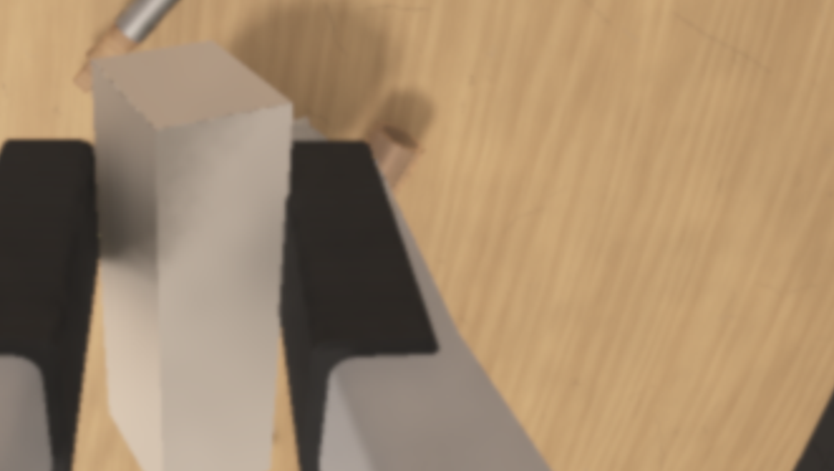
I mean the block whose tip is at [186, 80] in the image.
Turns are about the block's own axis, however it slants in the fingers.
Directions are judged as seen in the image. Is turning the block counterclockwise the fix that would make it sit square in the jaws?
No
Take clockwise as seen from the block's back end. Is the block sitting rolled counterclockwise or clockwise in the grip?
Clockwise
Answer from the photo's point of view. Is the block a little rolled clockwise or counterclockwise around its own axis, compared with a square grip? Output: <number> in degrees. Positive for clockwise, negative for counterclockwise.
-24
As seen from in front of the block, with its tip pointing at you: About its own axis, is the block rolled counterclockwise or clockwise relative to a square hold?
Counterclockwise
